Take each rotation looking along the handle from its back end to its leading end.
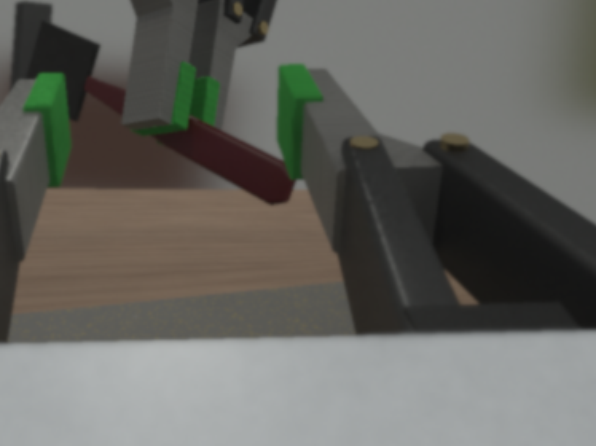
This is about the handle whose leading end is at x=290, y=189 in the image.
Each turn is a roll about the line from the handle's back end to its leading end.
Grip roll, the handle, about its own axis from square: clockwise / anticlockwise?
Clockwise
